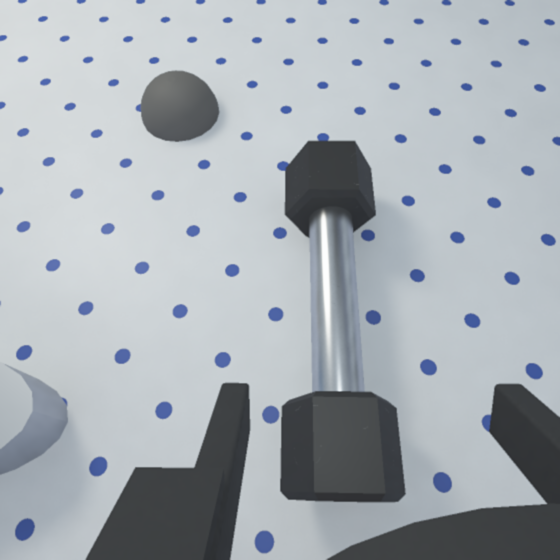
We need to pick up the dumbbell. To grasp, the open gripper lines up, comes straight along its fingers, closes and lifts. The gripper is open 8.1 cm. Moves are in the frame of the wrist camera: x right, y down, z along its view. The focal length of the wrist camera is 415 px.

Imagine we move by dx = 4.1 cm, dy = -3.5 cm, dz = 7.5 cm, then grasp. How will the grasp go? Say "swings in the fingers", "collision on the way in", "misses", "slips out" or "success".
collision on the way in
